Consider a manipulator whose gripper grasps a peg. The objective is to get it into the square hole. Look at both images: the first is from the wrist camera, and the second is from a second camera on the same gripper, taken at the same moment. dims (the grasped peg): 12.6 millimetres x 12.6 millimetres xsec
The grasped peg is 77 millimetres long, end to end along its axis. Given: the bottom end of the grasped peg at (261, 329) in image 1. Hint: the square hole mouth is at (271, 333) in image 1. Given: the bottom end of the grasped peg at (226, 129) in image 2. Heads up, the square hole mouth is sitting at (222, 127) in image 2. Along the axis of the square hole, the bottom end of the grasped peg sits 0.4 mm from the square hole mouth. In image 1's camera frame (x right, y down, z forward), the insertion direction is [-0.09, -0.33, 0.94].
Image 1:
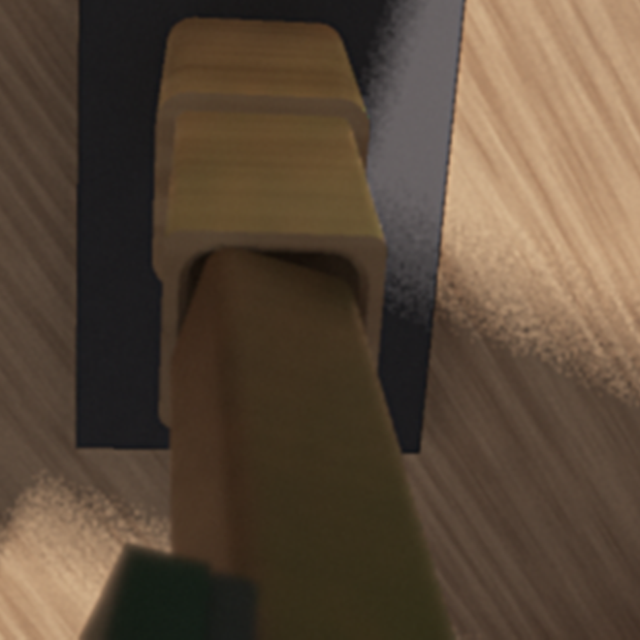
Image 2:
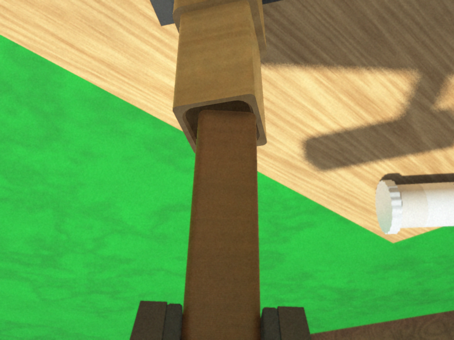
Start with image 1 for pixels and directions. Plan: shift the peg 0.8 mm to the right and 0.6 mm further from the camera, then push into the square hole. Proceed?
No. Roll the peg 17° anticlockwise, as seen from its back end. Then make that move, and slide it straight in.
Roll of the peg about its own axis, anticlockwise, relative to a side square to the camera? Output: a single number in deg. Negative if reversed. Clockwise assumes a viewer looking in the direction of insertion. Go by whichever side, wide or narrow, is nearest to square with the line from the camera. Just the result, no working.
-27
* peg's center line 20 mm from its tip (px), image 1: (280, 461)
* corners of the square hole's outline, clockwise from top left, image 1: (187, 251), (364, 256), (351, 411), (181, 408)
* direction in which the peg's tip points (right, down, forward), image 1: [-0.12, -0.33, 0.94]
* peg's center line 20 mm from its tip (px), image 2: (223, 207)
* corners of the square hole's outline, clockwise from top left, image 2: (181, 111), (247, 100), (258, 141), (200, 150)
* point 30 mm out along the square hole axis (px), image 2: (222, 251)
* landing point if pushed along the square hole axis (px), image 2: (226, 128)
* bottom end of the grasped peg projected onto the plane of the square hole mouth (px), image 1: (261, 327)
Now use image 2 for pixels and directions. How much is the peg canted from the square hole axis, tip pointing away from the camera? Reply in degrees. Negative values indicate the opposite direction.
0
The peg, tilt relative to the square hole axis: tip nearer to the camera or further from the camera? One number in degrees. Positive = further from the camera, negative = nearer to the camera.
0
